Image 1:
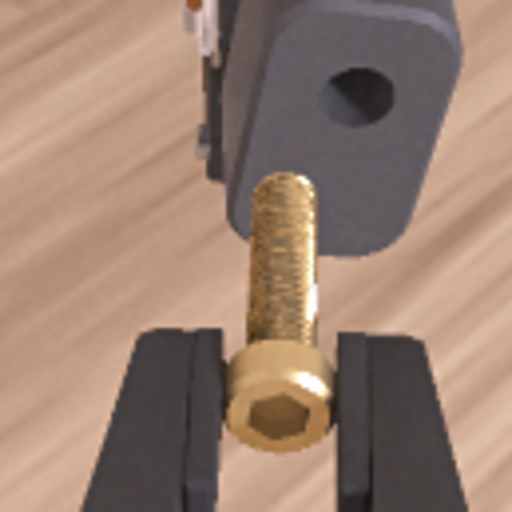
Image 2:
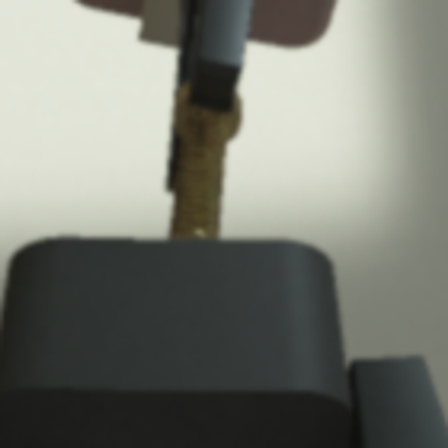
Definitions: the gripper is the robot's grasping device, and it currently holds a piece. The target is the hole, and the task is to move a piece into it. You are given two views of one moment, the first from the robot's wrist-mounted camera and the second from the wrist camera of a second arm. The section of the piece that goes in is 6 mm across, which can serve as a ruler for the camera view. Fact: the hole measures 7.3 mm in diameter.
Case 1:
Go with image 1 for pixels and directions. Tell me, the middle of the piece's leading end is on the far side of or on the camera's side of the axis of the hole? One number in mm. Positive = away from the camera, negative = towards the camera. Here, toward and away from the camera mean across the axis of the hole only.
1.3

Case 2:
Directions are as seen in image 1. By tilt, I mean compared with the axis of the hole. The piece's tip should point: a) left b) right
a

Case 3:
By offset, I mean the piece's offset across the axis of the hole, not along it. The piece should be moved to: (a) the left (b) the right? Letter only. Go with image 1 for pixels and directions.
b

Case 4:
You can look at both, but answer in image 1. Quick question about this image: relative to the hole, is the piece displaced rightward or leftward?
It's displaced leftward.

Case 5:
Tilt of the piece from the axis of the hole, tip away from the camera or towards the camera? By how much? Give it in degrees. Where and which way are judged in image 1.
Away, 6°
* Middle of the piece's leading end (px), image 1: (285, 197)
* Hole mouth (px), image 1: (357, 97)
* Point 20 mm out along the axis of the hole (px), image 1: (376, 245)
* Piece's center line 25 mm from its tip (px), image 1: (279, 386)
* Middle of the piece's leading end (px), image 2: (192, 250)
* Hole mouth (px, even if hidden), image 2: (227, 289)
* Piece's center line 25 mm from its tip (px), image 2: (206, 118)
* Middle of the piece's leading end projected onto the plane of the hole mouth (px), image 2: (192, 328)
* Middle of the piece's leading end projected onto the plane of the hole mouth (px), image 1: (278, 117)
